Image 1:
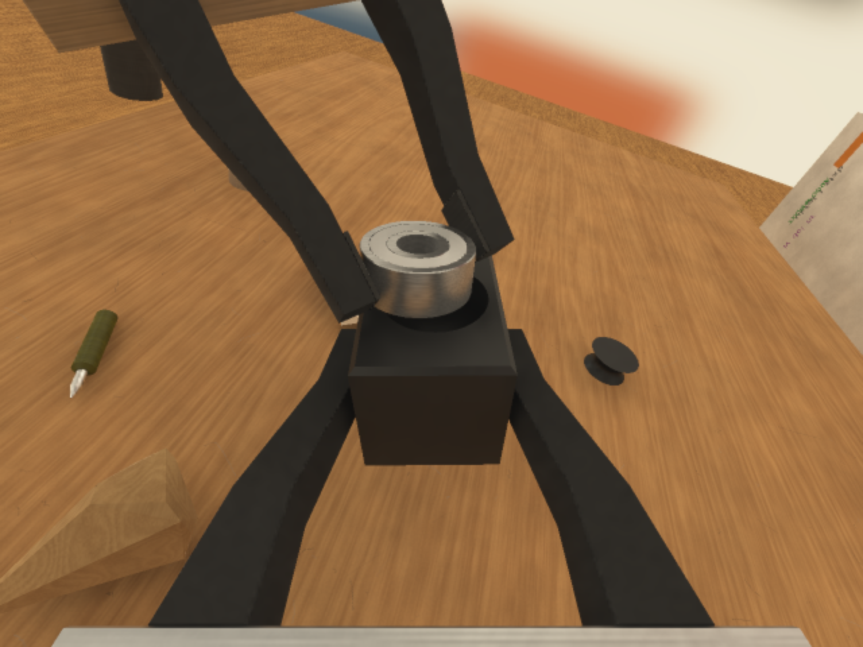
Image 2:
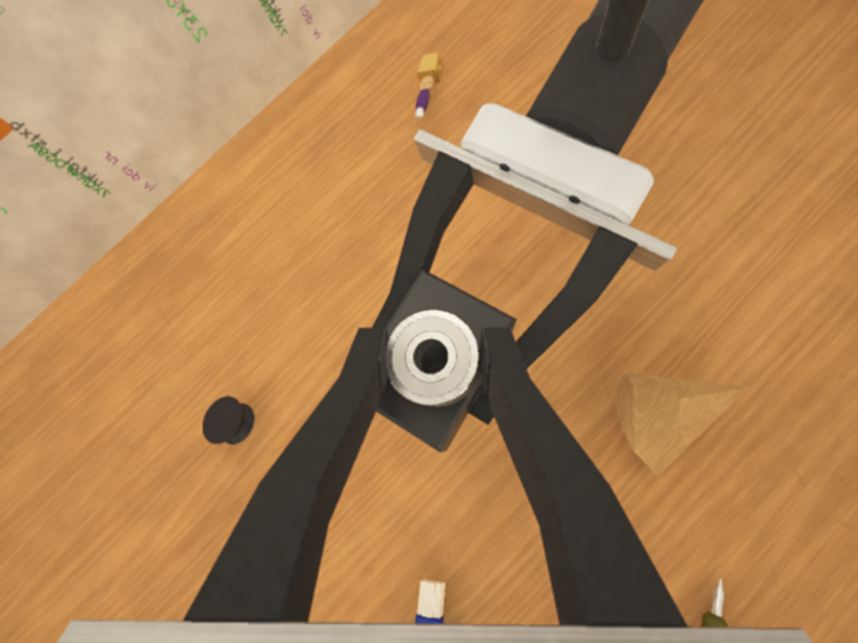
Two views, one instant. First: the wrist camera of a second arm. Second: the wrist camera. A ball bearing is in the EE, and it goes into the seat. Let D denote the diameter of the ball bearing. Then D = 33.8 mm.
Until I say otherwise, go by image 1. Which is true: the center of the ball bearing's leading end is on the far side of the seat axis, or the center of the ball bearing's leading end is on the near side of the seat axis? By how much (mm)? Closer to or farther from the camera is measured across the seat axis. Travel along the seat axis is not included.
0 mm

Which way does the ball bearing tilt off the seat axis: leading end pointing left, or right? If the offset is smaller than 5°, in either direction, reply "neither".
neither

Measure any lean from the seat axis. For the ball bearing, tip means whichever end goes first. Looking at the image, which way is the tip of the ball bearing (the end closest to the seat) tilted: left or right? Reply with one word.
left

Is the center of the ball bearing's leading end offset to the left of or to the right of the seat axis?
Left

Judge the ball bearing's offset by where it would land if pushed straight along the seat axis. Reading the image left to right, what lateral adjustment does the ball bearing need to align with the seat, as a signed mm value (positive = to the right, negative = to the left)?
+6 mm

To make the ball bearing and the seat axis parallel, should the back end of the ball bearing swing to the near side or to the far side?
Near side
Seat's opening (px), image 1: (434, 296)
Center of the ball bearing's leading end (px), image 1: (416, 286)
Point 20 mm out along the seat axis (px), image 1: (434, 240)
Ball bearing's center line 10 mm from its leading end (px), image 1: (417, 257)
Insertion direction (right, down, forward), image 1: [0.00, 0.75, 0.66]
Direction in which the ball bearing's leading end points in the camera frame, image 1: [-0.05, 0.80, 0.59]
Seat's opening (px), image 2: (426, 357)
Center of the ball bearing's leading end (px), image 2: (437, 361)
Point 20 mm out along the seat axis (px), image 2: (420, 345)
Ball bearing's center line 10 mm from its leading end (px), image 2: (432, 358)
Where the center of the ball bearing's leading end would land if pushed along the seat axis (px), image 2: (438, 363)
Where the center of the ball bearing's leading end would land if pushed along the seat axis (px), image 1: (417, 296)

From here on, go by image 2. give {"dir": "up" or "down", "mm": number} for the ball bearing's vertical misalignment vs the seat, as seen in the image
{"dir": "down", "mm": 3}

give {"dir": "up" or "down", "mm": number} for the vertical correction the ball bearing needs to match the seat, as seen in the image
{"dir": "up", "mm": 3}
